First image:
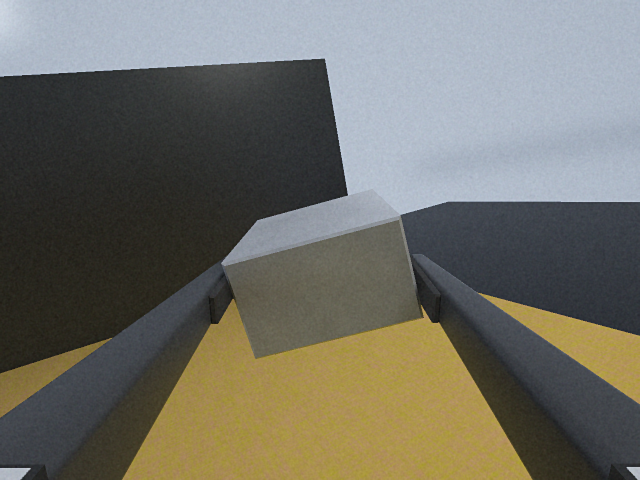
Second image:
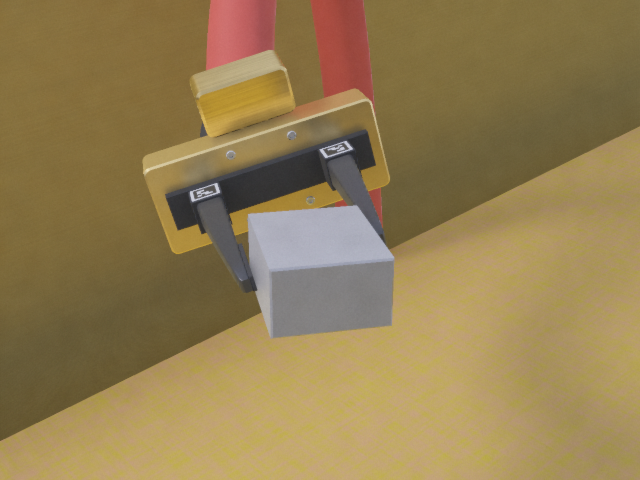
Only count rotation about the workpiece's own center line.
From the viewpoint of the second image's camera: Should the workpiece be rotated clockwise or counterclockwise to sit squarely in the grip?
Counterclockwise

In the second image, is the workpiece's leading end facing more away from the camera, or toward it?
Toward

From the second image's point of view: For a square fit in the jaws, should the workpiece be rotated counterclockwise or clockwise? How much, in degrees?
Counterclockwise, 15°

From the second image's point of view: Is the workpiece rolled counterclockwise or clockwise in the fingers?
Clockwise
